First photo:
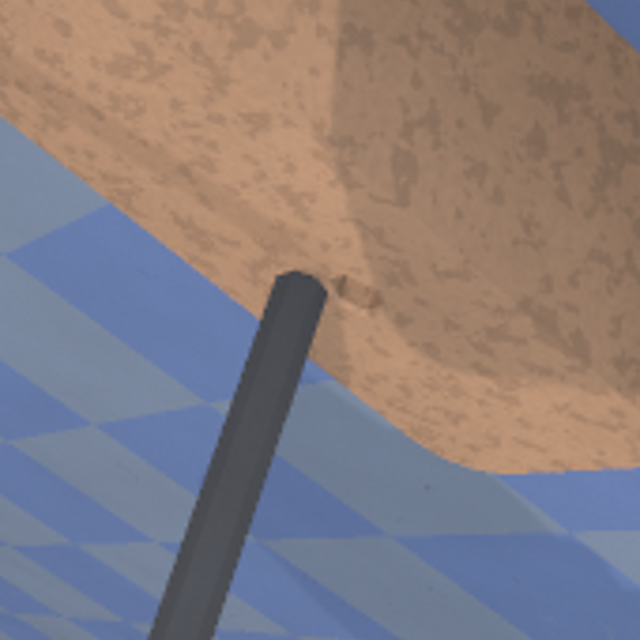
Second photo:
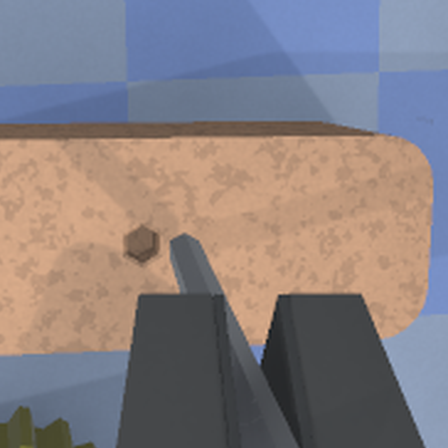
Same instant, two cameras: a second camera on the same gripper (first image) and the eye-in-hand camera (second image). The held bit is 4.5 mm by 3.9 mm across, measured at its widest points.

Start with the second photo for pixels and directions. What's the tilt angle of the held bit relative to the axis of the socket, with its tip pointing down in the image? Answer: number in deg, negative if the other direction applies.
-1
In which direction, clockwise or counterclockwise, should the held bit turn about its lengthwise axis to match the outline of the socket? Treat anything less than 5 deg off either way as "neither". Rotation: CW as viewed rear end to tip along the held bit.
neither
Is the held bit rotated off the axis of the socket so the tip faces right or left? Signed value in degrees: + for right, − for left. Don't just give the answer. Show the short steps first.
Tip at (184, 248)
50 mm back along its center line: (243, 400)
If it were straight, that would be at (319, 388)
The difference has a component of 74.5 px left
At about 12.53 px/mm, that's 74.5 / 12.53 = 5.9 mm
Its rear end leans asin(5.9 / 50) = 7° that way, so its tip points right
=> +7
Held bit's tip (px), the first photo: (303, 281)
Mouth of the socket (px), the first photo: (355, 296)
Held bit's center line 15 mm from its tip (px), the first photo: (246, 446)
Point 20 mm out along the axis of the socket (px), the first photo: (259, 501)
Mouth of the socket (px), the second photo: (143, 245)
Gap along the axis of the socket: 2.1 mm
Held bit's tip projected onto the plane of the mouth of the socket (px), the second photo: (180, 245)
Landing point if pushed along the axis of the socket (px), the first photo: (313, 261)
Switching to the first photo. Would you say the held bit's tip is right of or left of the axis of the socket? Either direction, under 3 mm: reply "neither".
Left
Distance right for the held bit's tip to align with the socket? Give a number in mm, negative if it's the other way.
+4.4
